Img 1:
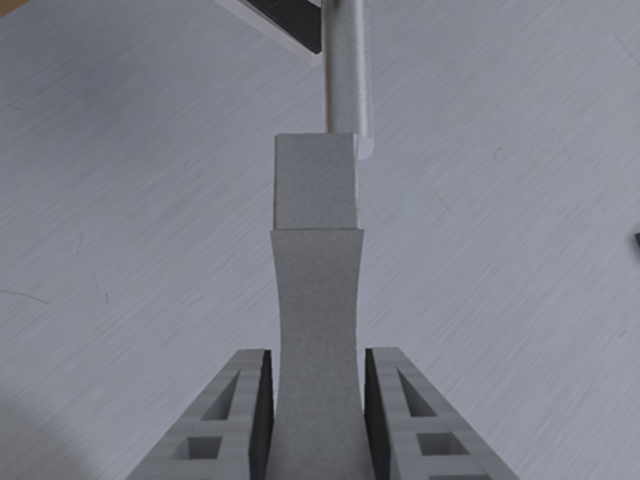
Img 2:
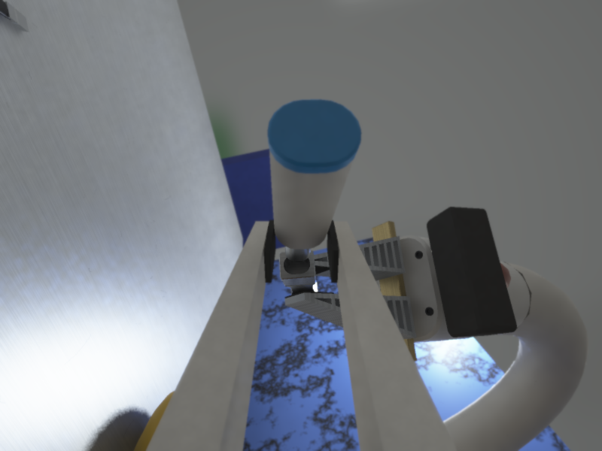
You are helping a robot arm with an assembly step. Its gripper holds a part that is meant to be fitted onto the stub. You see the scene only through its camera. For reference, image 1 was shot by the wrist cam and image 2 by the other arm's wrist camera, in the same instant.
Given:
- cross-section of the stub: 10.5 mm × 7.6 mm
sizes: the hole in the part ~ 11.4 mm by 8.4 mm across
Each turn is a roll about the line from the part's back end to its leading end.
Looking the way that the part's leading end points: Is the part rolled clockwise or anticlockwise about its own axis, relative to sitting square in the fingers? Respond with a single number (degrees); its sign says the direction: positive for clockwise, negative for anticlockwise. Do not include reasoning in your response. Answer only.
0
